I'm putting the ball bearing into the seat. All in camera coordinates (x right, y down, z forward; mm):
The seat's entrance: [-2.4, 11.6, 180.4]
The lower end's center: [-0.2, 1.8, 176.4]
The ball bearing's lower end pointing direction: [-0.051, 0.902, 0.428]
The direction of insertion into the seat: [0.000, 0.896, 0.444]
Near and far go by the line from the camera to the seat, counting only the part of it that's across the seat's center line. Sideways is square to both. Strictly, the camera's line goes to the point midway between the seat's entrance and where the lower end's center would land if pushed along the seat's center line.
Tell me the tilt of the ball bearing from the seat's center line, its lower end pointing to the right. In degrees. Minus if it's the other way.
-3
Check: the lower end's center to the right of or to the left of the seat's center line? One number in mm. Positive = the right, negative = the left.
2
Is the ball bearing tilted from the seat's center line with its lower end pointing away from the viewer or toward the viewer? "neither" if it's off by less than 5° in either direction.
neither
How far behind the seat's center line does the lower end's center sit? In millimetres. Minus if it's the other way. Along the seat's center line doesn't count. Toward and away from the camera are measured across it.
1
